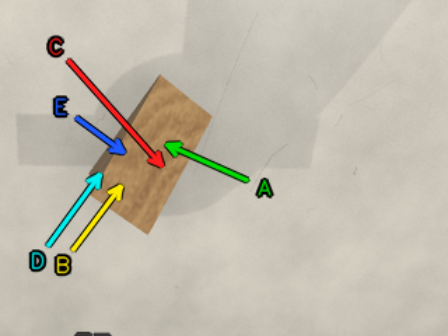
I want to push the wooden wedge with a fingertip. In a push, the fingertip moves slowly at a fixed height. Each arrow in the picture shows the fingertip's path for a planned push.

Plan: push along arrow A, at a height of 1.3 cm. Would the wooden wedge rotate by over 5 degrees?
Yes
